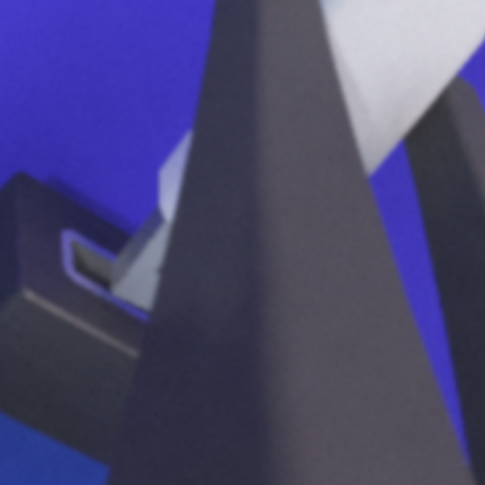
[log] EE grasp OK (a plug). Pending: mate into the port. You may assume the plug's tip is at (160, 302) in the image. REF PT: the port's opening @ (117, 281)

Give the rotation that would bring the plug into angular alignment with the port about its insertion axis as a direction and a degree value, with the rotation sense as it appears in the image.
anticlockwise 7.1 deg

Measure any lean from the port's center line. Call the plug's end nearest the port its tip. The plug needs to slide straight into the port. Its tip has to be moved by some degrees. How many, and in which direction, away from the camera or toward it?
6.5 degrees, toward the camera.

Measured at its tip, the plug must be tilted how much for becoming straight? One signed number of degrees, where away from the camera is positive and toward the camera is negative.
-6.5°

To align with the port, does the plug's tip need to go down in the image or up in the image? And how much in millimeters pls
Up, 4.6 mm

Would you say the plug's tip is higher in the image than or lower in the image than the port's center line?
Lower

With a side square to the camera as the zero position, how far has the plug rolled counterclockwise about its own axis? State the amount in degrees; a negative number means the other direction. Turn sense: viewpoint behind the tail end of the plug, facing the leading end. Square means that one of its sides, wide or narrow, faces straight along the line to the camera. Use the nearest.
24.4

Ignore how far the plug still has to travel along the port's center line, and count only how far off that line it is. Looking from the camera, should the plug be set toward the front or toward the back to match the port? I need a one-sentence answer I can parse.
It should be set toward the back.

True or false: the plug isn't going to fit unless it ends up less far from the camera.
False

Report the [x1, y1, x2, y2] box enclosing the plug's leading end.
[109, 265, 210, 340]

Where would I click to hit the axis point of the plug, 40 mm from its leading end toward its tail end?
(386, 15)

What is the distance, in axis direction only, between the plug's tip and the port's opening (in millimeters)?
2.8 mm

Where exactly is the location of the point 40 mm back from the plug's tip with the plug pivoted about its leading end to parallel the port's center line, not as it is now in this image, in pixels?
(448, 52)

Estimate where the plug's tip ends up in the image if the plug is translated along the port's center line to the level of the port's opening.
(142, 318)
